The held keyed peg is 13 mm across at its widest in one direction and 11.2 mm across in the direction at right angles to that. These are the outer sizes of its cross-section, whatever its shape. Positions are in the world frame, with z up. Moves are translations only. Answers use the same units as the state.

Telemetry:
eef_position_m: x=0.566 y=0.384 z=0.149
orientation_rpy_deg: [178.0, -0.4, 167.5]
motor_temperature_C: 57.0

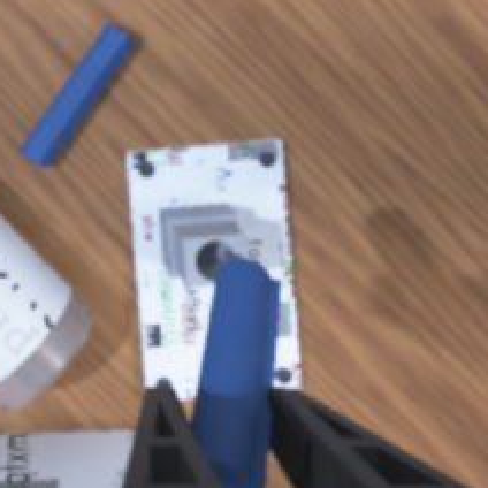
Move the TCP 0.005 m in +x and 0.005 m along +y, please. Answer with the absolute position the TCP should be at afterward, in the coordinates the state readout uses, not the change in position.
x=0.571 y=0.389 z=0.149
